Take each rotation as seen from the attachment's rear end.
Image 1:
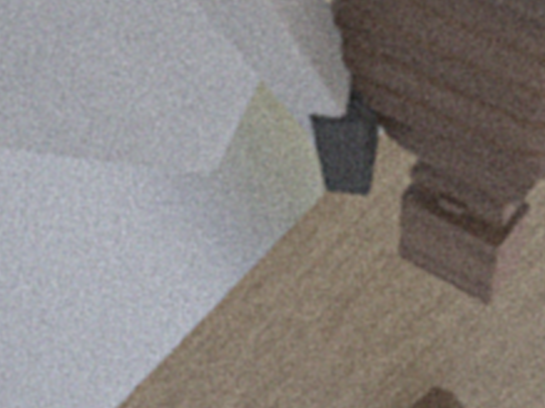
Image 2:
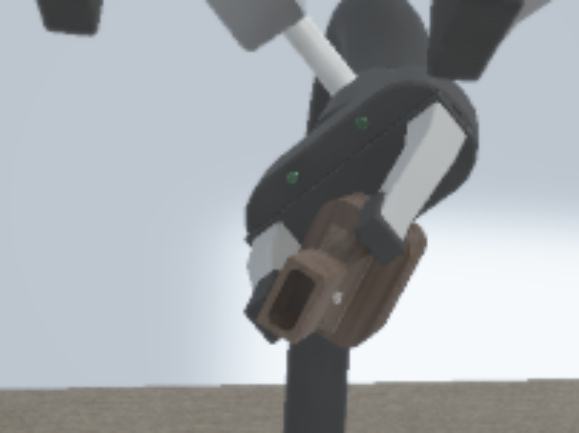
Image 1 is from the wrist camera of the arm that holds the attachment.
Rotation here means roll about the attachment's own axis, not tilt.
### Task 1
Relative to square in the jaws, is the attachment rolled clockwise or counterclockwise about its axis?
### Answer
clockwise
